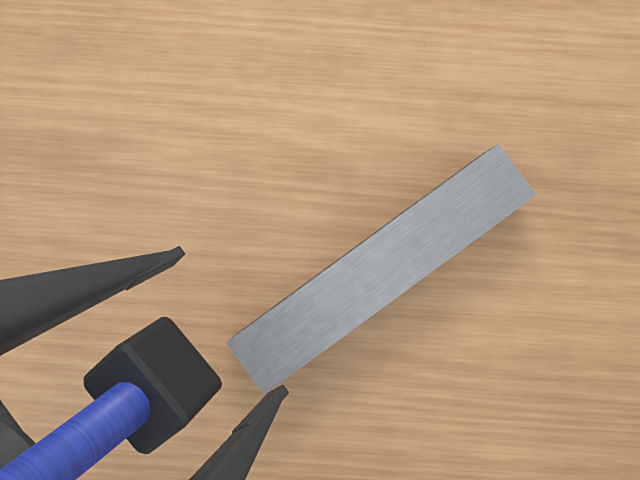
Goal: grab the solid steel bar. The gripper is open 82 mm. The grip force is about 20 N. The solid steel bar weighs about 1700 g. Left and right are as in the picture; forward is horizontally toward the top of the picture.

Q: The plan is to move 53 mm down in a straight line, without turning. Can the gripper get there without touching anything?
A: No.
